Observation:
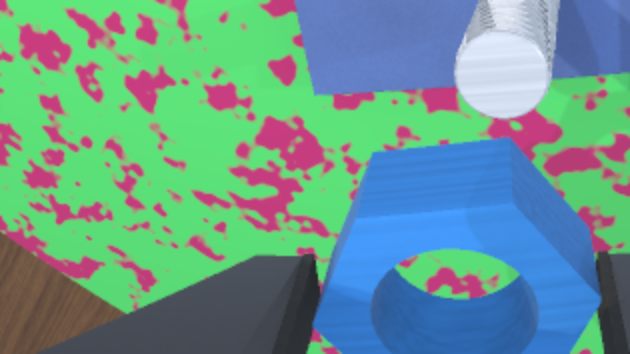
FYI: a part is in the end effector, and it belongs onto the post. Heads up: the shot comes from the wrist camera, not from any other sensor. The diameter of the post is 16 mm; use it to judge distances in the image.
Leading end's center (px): (458, 241)
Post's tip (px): (501, 77)
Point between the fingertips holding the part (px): (455, 277)
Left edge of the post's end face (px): (457, 66)
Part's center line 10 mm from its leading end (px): (455, 294)

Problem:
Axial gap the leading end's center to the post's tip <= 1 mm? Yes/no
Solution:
No
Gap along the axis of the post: 44.7 mm
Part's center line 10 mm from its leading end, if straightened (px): (444, 295)
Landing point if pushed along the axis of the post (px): (499, 81)

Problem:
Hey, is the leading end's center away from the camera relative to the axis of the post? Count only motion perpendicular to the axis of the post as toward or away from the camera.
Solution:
Yes

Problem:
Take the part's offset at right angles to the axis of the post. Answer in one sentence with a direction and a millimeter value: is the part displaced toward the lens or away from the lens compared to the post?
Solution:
It is displaced 0.9 mm away from the lens.

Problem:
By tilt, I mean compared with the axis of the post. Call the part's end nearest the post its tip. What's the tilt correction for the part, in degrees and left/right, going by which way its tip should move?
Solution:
6.3° right

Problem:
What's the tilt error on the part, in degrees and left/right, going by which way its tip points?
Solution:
6.3° left
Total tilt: 6.5 degrees
